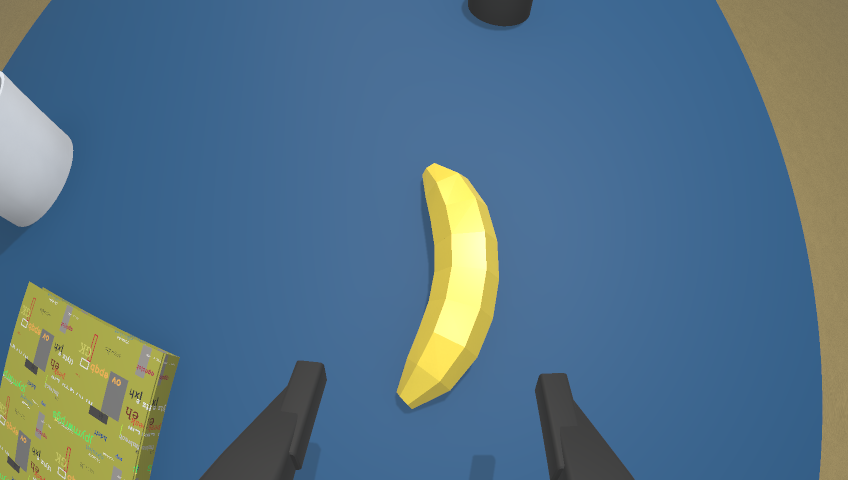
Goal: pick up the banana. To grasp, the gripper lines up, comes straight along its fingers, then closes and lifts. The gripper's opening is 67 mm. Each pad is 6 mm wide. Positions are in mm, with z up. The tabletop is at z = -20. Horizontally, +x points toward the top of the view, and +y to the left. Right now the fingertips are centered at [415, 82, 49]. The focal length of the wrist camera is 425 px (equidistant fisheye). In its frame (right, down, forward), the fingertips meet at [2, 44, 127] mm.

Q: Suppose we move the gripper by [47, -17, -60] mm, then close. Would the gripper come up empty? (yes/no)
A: no

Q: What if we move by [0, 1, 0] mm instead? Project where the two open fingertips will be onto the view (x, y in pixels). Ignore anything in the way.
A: [323, 371] and [534, 382]
